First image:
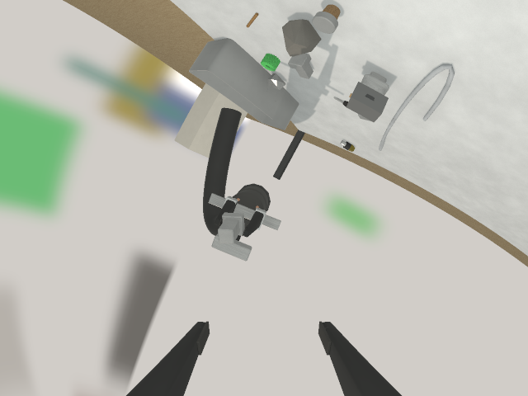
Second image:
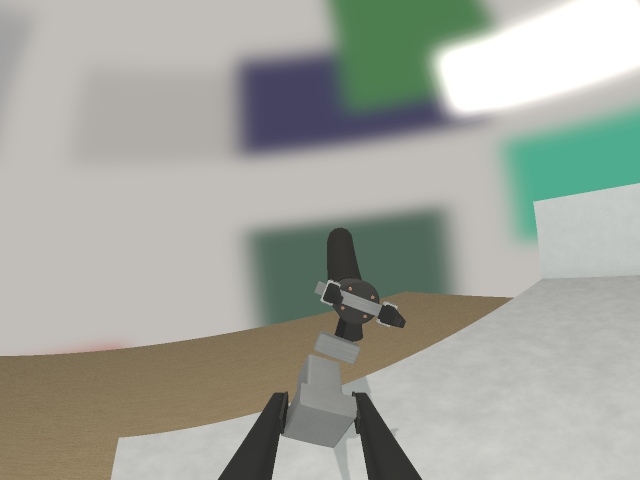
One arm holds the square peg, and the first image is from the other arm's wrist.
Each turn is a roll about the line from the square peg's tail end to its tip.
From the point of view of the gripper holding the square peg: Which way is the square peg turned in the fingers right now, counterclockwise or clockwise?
clockwise
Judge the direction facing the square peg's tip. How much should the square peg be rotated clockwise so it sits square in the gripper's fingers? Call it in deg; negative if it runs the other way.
+22
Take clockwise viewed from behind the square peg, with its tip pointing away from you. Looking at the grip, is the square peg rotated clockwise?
yes
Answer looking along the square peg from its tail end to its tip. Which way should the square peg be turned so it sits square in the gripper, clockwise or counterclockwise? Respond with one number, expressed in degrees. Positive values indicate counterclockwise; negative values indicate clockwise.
+22
